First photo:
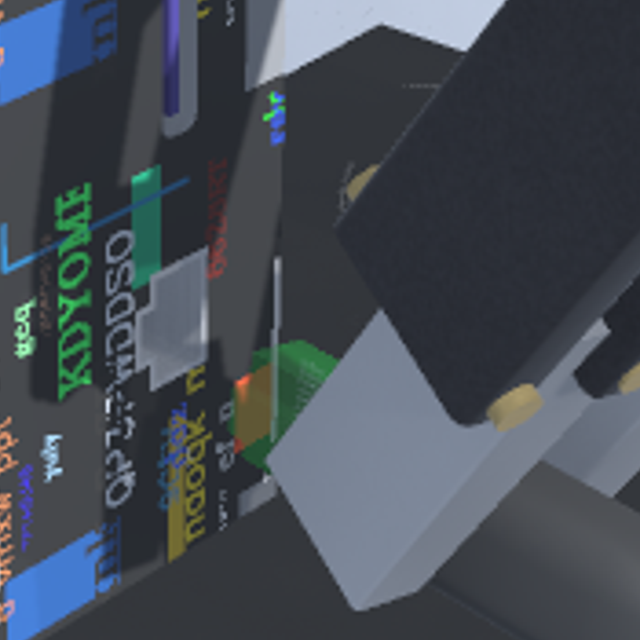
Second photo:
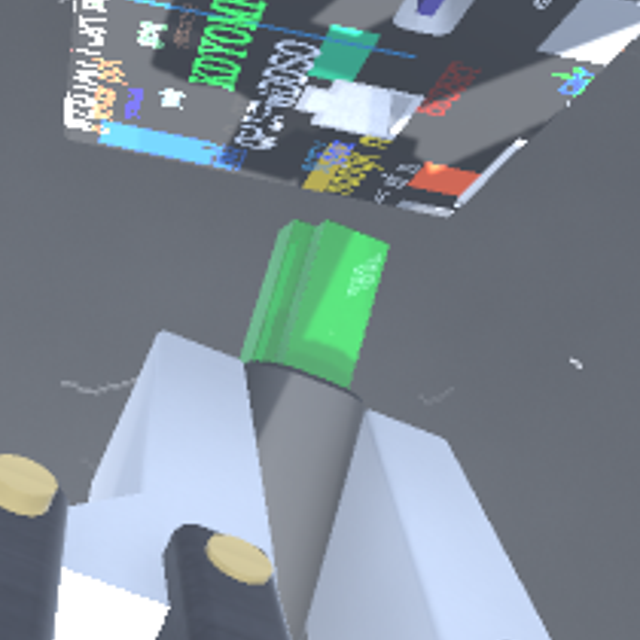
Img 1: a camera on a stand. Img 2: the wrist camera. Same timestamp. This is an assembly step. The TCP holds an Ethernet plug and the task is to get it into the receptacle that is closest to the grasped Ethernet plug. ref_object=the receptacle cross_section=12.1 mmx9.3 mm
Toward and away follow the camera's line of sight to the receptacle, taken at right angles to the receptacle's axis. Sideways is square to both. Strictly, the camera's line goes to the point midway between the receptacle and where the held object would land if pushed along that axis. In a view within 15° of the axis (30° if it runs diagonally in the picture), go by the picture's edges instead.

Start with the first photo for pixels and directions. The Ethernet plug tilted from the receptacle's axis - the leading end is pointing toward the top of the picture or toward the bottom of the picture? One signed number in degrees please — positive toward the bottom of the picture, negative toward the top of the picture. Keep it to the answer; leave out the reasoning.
-3

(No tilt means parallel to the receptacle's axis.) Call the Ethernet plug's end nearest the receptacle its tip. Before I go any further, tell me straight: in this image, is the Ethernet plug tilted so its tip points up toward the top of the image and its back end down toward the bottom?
Yes

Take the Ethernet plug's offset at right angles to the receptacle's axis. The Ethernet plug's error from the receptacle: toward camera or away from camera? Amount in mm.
Away from camera, 2.5 mm.

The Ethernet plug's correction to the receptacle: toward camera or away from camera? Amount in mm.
Toward camera, 2.5 mm.

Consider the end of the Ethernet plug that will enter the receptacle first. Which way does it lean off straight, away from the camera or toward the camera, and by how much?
Away from the camera, 7°

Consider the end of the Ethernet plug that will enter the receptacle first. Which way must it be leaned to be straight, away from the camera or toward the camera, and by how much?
Toward the camera, 7°

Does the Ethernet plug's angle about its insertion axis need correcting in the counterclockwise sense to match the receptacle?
Yes.

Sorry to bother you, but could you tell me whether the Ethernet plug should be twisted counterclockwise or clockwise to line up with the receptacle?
Counterclockwise

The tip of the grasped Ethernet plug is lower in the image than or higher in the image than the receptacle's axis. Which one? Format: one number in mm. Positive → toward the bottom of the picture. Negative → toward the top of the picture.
3.2
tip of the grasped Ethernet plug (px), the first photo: (269, 397)
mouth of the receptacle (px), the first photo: (178, 319)
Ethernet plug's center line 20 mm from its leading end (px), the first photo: (404, 475)
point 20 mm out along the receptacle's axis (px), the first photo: (325, 387)
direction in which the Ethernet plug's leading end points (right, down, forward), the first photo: [-0.65, -0.27, 0.71]
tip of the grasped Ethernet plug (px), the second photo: (338, 243)
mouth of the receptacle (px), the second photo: (365, 110)
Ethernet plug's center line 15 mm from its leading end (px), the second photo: (295, 386)
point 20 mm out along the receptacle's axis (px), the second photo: (335, 306)
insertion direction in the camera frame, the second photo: [0.19, -0.92, 0.34]
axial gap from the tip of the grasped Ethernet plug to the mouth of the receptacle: 12.7 mm
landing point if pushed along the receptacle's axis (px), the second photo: (356, 123)
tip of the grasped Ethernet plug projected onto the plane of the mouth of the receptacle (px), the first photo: (178, 353)

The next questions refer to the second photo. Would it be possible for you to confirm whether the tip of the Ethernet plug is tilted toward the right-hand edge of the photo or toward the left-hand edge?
It is tilted toward the right-hand edge.

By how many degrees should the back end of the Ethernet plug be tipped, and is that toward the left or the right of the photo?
7°, toward the right.

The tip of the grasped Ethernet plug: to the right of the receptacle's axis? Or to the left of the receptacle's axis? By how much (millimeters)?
0.7 mm left
